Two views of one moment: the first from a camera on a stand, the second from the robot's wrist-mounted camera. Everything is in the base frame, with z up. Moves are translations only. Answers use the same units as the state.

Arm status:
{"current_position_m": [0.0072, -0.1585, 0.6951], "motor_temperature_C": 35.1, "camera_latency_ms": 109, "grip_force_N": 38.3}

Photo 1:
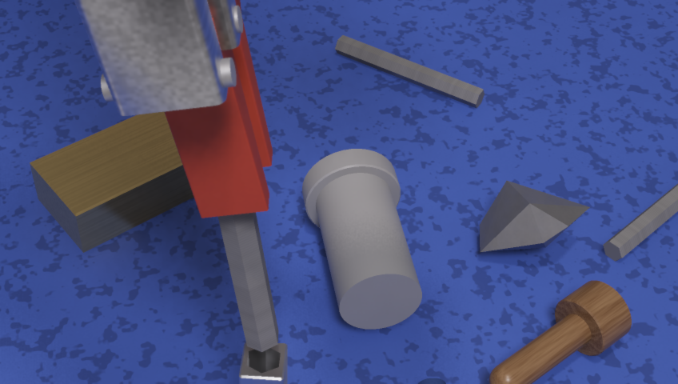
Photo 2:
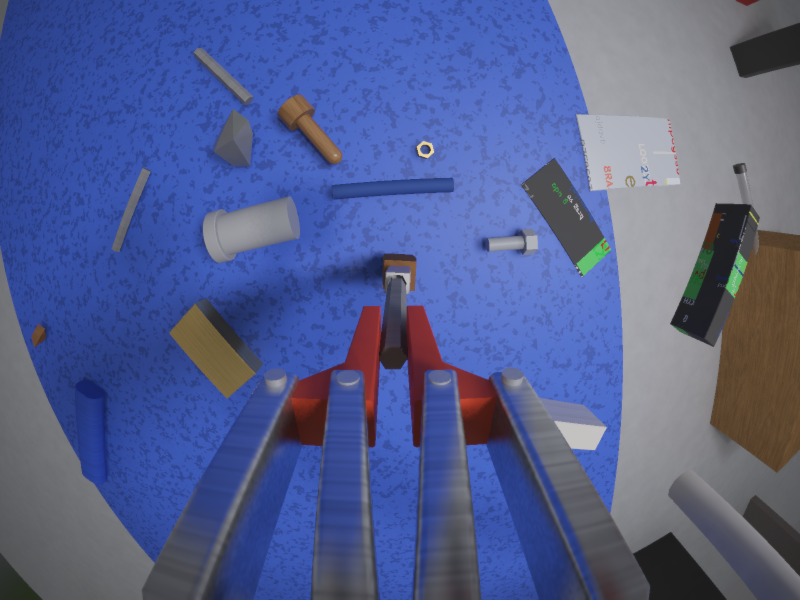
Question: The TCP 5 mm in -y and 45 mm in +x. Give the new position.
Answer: [0.0522, -0.1635, 0.6951]
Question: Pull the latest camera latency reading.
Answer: 109 ms
